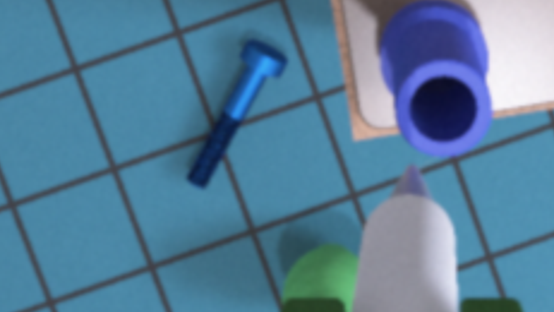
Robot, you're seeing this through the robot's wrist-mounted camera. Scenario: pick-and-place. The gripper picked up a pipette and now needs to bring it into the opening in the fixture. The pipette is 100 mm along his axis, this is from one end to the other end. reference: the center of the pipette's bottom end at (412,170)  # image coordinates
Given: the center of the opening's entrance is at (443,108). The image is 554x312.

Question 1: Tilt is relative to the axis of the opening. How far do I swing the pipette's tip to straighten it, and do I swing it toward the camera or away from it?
2°, toward the camera
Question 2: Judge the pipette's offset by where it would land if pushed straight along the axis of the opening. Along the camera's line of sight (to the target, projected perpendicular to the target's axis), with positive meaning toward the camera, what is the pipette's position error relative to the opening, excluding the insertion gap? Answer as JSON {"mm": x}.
{"mm": -6.5}
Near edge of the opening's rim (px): (439,75)
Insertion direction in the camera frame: [-0.04, -0.10, 0.99]
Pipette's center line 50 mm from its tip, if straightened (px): (423,303)
